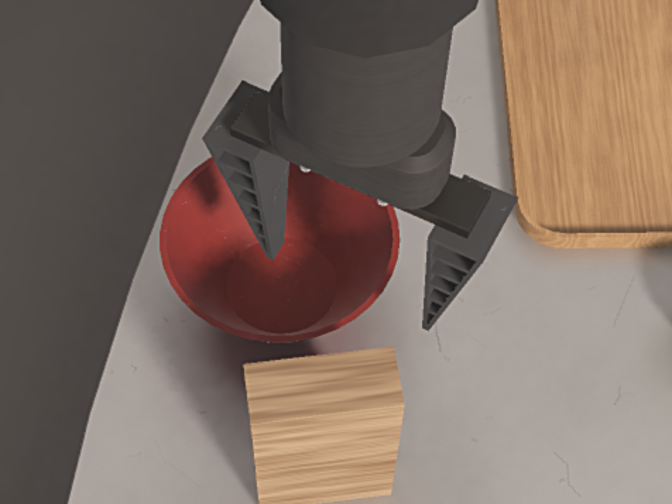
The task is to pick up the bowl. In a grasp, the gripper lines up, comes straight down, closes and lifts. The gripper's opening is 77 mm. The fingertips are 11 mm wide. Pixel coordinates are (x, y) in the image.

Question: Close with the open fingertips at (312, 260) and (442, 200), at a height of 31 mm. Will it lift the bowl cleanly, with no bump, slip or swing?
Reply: No.
